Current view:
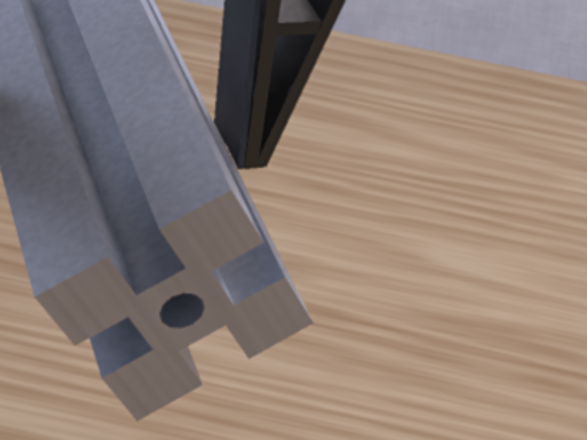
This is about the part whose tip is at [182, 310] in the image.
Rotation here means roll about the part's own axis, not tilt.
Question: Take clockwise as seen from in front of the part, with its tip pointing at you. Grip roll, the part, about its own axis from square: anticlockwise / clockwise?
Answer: anticlockwise
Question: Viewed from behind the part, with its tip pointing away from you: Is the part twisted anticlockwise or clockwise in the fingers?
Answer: clockwise
